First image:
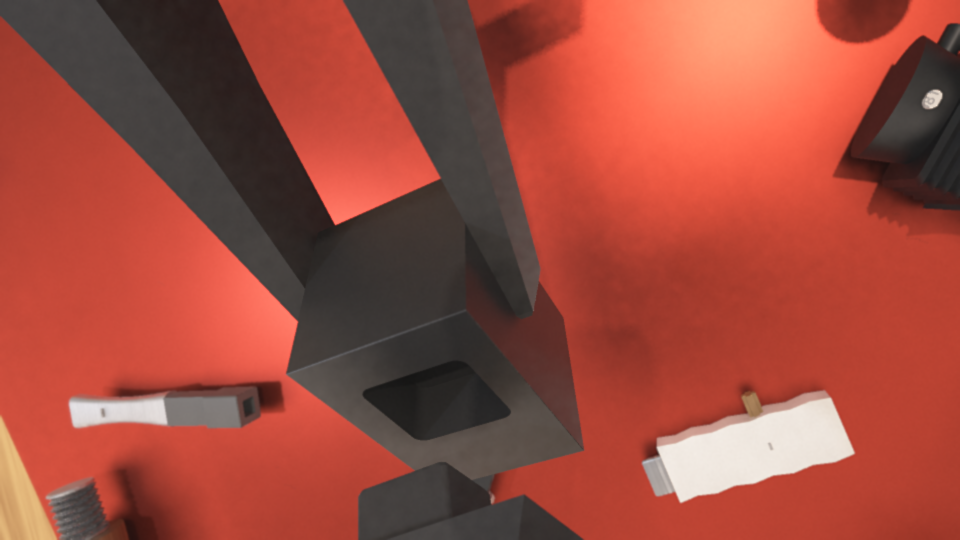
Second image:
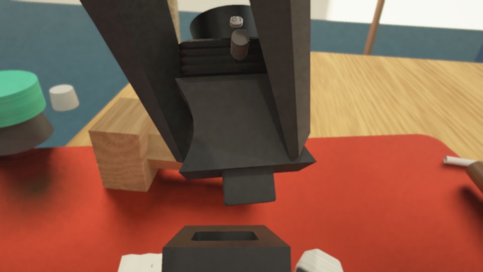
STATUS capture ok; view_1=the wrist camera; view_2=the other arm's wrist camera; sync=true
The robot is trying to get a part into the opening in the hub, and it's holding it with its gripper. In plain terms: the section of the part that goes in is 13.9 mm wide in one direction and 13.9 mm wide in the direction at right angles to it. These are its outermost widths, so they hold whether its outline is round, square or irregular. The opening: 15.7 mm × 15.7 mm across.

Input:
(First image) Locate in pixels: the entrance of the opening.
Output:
[438, 403]

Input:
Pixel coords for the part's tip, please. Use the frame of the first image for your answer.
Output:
[425, 491]

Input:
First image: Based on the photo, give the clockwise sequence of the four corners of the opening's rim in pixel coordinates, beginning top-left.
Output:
[356, 392], [461, 357], [515, 415], [419, 442]

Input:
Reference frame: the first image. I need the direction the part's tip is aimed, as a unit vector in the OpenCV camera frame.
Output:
[-0.13, -0.73, 0.67]

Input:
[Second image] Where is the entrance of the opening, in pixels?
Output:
[224, 235]

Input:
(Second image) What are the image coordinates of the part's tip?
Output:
[248, 203]

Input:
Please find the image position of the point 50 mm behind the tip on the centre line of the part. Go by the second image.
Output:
[234, 44]

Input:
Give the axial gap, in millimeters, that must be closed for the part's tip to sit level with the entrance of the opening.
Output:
7.4 mm

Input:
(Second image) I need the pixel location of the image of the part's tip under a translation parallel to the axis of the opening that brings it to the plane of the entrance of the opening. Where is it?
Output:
[248, 230]

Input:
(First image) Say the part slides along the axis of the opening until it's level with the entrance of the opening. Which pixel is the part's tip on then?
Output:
[427, 442]

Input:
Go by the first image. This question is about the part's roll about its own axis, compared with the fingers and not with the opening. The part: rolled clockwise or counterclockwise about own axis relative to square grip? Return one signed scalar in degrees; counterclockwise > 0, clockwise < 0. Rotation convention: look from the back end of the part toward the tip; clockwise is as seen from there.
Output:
31

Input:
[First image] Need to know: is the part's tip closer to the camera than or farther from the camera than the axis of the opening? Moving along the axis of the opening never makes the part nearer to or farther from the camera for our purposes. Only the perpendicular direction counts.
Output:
farther
